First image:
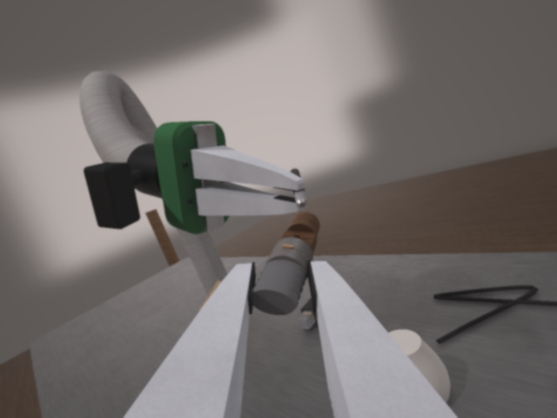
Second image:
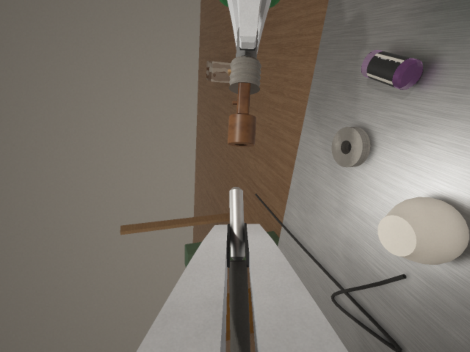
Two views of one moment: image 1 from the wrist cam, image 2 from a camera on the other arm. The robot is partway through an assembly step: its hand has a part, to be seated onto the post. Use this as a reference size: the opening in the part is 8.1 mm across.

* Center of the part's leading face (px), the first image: [306, 224]
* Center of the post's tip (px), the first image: [302, 204]
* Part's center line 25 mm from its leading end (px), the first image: [296, 245]
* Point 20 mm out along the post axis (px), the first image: [304, 214]
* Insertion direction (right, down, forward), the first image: [0.01, -0.31, 0.95]
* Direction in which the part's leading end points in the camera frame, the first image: [0.27, -0.38, 0.88]
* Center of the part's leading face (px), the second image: [241, 144]
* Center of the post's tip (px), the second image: [236, 187]
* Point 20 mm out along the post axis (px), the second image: [235, 154]
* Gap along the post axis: 26.2 mm
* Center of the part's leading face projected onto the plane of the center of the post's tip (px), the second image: [242, 187]
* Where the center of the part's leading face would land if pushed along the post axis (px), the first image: [303, 210]

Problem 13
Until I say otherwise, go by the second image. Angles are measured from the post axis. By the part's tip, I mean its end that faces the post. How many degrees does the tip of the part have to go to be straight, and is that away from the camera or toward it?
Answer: 15°, toward the camera

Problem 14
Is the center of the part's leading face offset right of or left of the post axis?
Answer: Right

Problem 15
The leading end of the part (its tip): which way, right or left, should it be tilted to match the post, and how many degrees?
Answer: Right, 5°

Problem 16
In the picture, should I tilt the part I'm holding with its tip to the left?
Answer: No

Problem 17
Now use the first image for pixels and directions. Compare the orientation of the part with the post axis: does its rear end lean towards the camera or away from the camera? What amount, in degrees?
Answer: 2 degrees away
